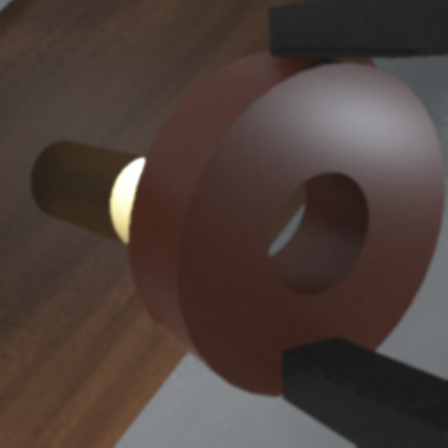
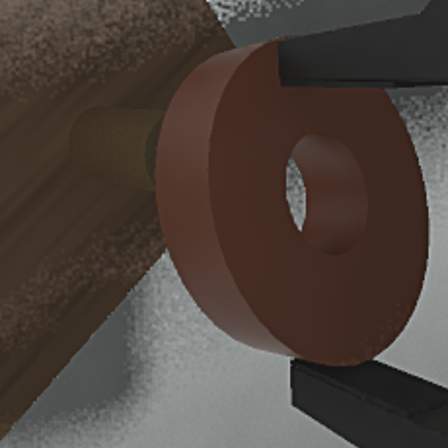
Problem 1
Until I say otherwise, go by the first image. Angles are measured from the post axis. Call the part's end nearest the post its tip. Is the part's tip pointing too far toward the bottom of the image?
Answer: No
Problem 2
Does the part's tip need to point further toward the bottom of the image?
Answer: Yes
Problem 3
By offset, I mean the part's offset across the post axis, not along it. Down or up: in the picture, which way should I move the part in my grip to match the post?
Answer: down
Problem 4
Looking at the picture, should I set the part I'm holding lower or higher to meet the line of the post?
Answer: lower
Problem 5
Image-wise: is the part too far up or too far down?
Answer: Too far up
